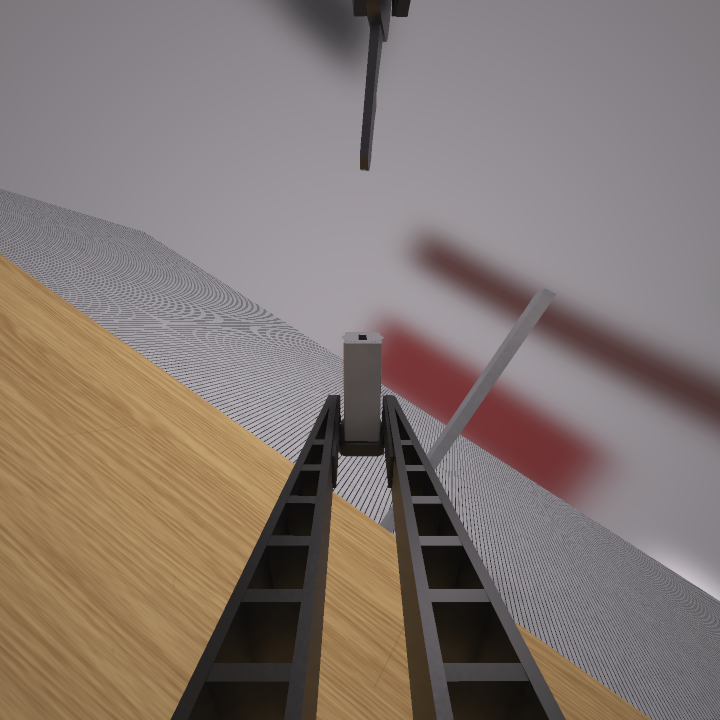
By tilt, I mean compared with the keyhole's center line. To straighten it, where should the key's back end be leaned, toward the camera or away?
It should be leaned away from the camera.
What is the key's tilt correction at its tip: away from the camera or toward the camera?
The tip needs 4.2° toward the camera.
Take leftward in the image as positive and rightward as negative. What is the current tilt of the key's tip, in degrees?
4.8°
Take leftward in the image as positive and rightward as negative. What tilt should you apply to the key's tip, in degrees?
-4.8°
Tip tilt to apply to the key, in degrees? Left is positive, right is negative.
-4.8°
